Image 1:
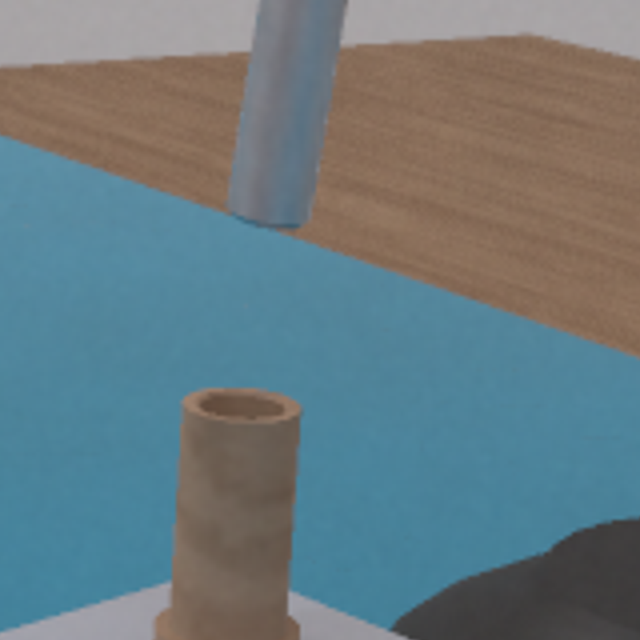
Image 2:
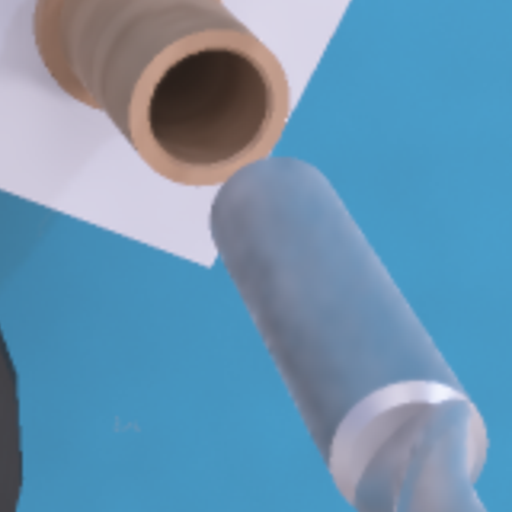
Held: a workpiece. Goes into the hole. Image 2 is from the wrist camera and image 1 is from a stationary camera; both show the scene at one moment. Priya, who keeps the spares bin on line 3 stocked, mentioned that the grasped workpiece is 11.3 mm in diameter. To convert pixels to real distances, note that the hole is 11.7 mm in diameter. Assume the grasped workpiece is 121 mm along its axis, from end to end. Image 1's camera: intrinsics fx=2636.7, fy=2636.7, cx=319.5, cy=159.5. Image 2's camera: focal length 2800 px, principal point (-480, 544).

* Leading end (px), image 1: (267, 220)
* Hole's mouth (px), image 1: (242, 404)
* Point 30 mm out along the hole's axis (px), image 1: (256, 184)
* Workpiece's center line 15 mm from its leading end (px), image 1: (285, 109)
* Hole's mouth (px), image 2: (209, 109)
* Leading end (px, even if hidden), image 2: (270, 212)
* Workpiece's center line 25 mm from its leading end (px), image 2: (328, 312)
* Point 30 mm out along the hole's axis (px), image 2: (301, 209)
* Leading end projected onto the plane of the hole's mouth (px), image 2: (196, 128)
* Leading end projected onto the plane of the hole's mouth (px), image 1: (255, 402)
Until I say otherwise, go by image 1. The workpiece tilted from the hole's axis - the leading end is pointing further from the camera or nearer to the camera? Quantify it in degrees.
2 degrees further
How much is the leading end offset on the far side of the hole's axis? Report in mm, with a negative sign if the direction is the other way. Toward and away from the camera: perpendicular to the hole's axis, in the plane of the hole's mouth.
1
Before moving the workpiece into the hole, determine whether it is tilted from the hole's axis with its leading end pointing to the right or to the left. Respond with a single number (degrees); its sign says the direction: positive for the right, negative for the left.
-5
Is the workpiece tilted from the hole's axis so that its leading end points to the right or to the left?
Left
